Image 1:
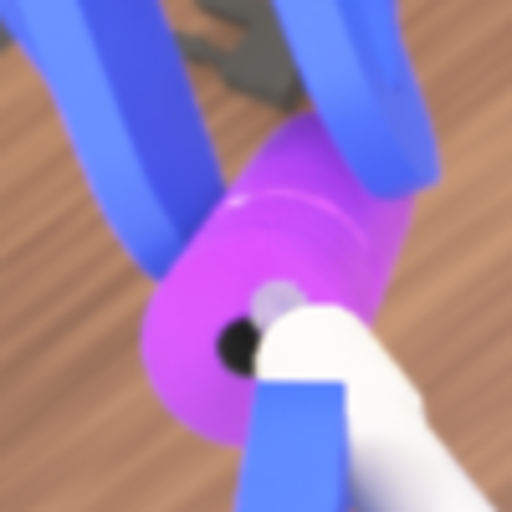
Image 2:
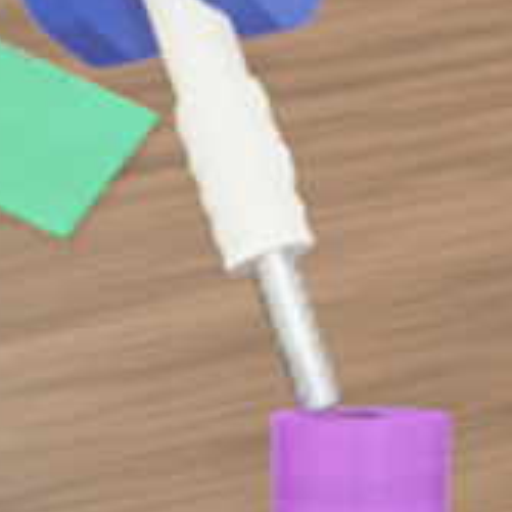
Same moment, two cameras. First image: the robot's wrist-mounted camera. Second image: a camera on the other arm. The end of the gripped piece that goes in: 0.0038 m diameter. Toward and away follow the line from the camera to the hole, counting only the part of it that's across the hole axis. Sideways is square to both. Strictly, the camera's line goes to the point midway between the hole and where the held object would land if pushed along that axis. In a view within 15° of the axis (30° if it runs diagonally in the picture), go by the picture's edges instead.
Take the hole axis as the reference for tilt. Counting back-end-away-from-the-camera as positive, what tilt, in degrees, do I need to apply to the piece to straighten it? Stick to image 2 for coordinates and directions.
-8 degrees
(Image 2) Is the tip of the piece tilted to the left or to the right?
The tip is tilted to the right.
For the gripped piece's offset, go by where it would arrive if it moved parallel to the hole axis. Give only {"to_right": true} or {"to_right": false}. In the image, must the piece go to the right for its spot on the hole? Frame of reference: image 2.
{"to_right": true}
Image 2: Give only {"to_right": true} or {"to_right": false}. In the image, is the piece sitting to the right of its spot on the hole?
{"to_right": false}
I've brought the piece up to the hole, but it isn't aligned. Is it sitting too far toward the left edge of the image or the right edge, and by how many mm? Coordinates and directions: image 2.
The left edge, 3.3 mm
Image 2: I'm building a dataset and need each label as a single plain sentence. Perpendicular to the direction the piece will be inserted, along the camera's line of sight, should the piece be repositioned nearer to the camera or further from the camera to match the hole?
It should be repositioned further from the camera.
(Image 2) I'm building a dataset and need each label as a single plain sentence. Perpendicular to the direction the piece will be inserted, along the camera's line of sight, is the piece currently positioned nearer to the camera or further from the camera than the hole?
It is positioned nearer to the camera.
